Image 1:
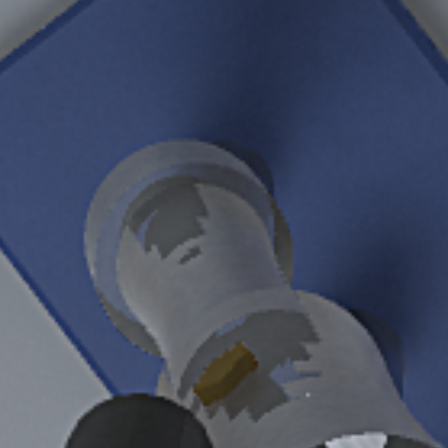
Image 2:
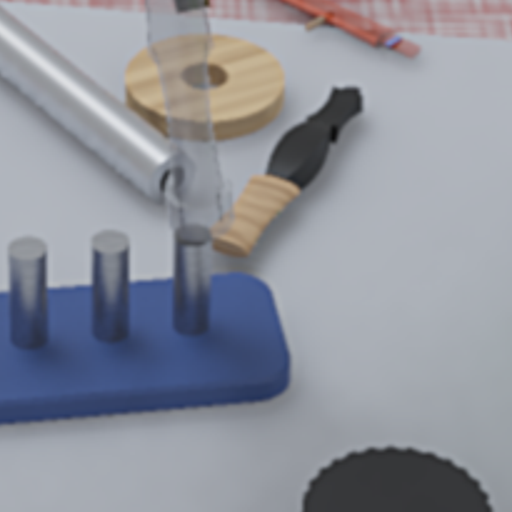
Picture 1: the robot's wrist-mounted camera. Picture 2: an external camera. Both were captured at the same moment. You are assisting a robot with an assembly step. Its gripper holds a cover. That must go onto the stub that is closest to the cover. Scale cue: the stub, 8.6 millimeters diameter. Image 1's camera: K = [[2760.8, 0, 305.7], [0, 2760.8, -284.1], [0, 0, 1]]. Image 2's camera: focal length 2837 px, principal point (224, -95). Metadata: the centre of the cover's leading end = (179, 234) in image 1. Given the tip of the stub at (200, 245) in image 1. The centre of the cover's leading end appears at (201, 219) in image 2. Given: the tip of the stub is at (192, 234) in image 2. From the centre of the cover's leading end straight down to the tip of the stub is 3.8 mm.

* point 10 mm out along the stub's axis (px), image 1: (189, 272)
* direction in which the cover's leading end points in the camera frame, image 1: [-0.15, -0.01, 0.99]
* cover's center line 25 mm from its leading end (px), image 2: (191, 136)
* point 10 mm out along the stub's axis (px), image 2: (193, 197)
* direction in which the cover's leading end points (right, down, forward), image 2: [0.08, 0.77, 0.63]
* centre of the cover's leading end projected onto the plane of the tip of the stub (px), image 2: (201, 234)
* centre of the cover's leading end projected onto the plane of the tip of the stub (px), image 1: (184, 225)

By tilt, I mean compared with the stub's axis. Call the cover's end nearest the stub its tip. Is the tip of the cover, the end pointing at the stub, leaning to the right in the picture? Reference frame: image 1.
No

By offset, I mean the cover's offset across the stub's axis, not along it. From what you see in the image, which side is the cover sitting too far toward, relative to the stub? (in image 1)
The left

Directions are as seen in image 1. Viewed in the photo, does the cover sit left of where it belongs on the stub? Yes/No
Yes

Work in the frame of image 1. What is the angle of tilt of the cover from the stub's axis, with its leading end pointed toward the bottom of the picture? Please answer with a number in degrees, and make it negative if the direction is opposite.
-1

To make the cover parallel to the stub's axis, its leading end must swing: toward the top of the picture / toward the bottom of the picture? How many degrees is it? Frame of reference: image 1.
1° down

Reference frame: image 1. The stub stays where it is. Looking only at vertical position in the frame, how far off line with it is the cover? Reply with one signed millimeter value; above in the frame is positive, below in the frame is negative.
+2 mm

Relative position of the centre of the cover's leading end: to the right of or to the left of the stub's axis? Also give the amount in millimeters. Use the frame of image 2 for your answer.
2 mm right

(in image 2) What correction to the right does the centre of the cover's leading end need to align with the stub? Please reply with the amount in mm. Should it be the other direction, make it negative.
-2

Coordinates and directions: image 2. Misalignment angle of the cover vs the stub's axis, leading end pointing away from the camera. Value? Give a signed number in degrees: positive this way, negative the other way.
+10

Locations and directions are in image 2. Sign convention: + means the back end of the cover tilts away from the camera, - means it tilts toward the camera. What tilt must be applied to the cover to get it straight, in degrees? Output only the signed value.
+10
